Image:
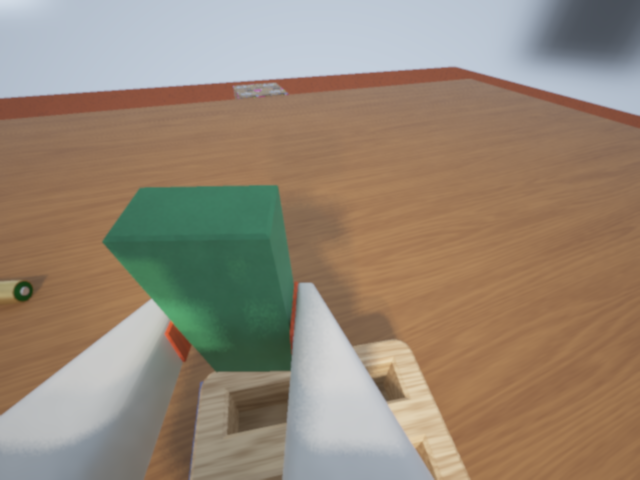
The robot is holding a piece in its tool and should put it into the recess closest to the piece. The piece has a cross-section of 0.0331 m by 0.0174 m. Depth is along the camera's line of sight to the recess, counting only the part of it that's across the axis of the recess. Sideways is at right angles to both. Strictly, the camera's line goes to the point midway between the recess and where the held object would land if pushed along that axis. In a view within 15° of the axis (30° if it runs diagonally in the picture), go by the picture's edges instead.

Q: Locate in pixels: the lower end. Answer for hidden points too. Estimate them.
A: (260,350)
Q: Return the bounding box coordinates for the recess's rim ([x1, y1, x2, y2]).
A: [226, 377, 301, 434]
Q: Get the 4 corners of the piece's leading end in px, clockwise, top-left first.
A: (227,333), (299,332), (297,370), (219,370)
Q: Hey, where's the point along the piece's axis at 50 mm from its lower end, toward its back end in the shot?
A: (230,283)
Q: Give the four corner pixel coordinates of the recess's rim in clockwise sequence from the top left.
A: (228,390), (296,377), (301,418), (226,434)
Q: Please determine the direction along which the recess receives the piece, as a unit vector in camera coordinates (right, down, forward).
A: [-0.02, 0.75, 0.66]
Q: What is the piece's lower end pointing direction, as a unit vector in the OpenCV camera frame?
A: [0.02, 0.68, 0.73]
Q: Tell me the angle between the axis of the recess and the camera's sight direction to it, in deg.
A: 21 deg
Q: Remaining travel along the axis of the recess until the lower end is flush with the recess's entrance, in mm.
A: 39.4 mm
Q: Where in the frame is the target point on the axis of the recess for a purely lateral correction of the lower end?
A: (252,367)
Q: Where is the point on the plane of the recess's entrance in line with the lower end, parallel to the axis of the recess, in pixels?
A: (270,388)
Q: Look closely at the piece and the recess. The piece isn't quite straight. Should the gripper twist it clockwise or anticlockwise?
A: anticlockwise
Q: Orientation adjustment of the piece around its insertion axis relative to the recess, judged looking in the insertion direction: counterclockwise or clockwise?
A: counterclockwise
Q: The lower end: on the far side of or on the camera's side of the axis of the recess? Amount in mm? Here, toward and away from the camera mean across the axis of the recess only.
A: Far side, 5.7 mm
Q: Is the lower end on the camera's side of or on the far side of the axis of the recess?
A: Far side
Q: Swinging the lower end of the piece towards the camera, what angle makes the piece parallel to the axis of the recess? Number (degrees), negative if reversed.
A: 5
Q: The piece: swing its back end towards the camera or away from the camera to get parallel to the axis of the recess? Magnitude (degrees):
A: Away, 5 deg
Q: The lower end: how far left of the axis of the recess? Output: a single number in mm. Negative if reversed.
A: -5.0
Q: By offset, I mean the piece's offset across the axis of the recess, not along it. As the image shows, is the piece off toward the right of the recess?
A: Yes
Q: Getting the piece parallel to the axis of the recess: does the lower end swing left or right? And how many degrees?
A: Left, 4 deg
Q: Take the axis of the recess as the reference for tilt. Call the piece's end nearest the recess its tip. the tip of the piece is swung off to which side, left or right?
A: right
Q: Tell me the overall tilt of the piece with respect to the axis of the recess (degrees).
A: 7 deg
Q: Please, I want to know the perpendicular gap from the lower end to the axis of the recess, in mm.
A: 7.5 mm
